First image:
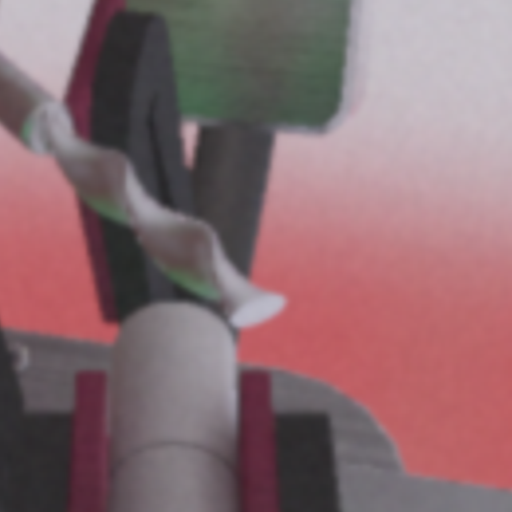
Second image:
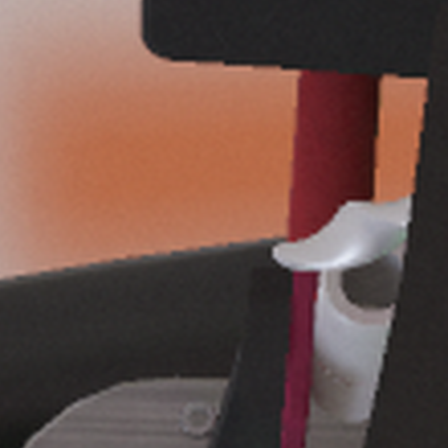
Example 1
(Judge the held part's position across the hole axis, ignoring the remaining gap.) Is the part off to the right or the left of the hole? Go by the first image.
It's off to the right.

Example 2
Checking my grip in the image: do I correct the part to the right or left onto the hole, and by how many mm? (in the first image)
Left, 6 mm

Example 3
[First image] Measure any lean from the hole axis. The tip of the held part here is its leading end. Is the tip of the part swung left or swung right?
It's swung right.
